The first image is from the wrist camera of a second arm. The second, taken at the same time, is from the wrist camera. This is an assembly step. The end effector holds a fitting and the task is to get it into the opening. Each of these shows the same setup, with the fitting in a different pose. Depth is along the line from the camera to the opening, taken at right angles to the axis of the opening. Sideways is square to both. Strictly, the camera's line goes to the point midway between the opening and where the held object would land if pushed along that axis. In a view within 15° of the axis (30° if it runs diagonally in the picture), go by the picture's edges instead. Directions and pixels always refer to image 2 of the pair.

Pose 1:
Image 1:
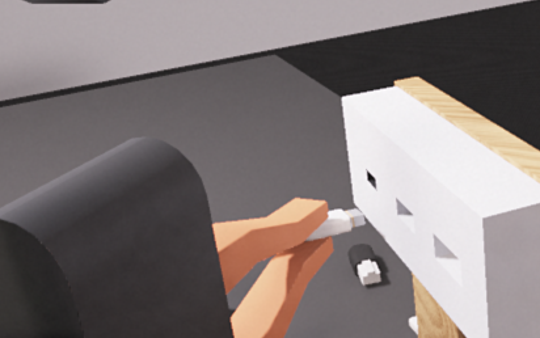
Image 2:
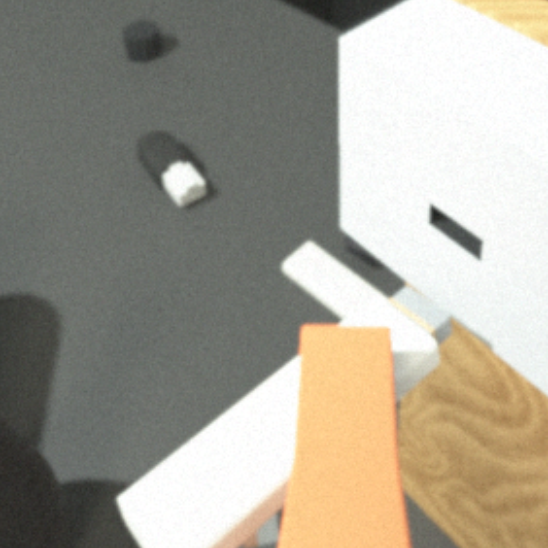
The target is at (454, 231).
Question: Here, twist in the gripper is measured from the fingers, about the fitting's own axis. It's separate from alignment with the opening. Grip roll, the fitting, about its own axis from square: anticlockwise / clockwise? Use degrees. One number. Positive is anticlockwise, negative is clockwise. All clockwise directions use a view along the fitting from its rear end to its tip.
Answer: +11
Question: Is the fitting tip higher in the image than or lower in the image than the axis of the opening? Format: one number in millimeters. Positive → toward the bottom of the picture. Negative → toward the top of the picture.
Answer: +6.5
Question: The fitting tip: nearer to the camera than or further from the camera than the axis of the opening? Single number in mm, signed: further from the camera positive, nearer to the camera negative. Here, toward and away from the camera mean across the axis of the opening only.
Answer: +11.9

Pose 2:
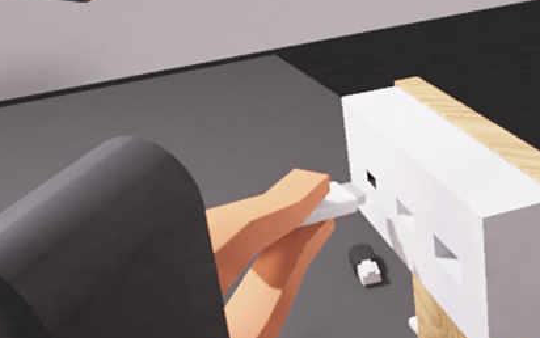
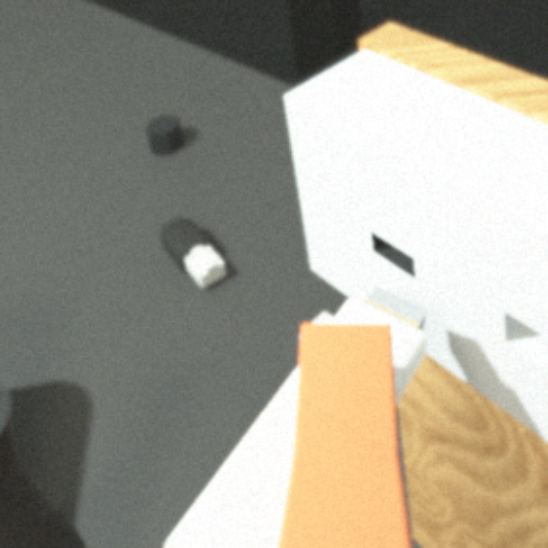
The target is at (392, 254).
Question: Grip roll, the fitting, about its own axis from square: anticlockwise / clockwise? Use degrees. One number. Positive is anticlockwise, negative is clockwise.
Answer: -2
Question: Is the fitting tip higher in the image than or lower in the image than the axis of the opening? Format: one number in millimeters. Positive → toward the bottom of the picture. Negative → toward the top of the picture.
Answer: +7.7
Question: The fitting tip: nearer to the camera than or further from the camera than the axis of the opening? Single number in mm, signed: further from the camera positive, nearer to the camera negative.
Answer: -6.5

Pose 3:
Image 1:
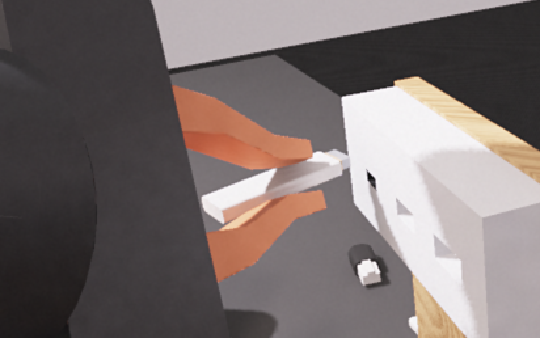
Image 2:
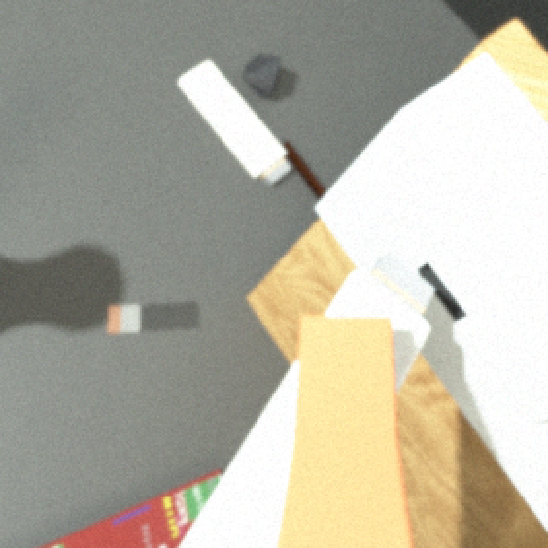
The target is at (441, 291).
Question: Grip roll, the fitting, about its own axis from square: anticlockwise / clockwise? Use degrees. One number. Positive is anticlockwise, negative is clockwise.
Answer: -30
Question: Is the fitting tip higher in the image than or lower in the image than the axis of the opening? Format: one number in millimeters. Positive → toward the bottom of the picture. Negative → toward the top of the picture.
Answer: -6.3
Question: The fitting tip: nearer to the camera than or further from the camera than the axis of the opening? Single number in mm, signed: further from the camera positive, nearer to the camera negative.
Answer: -8.8
